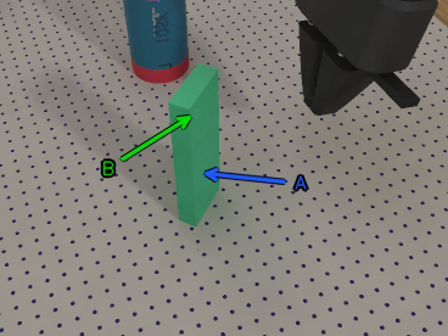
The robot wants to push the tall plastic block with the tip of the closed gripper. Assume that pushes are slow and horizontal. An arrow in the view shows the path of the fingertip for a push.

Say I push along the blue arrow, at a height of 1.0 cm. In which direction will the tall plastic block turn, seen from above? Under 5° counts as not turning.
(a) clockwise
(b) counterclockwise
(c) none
b

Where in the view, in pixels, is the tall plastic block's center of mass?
(197, 150)

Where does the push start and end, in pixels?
From (283, 181) to (206, 173)
